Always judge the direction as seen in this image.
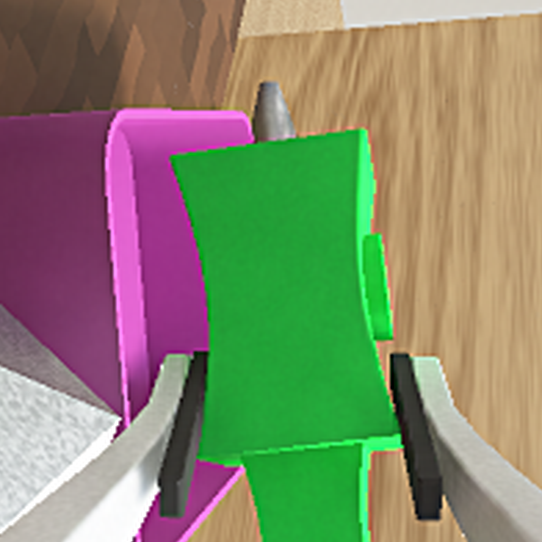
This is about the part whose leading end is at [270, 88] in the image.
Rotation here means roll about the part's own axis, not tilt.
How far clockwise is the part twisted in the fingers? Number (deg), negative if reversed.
-6
